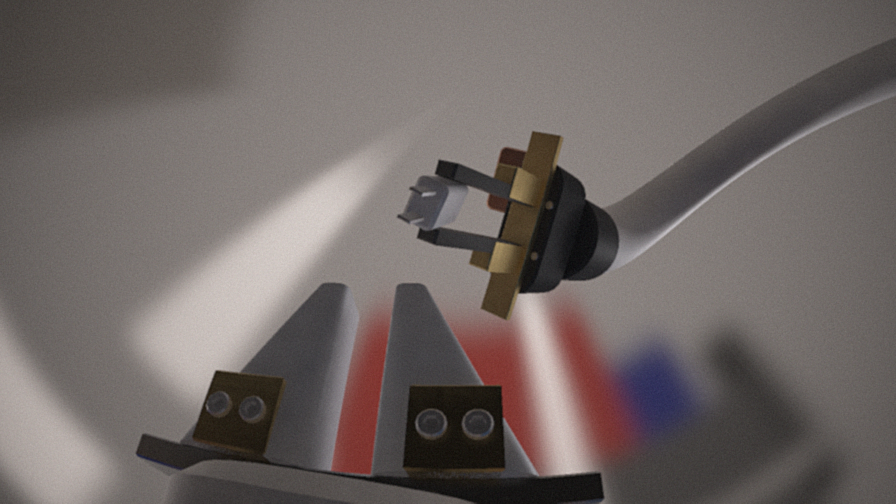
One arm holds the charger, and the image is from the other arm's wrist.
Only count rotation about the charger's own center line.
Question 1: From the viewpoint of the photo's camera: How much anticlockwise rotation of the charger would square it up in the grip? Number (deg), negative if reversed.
11

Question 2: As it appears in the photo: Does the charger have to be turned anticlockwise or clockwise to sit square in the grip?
anticlockwise
